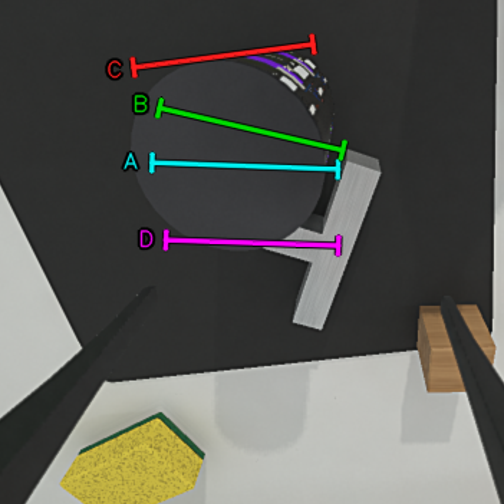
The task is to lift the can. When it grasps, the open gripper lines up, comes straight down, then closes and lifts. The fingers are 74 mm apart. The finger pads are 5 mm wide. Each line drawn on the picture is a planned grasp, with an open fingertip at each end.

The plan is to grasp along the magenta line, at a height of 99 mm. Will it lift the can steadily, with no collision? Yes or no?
No
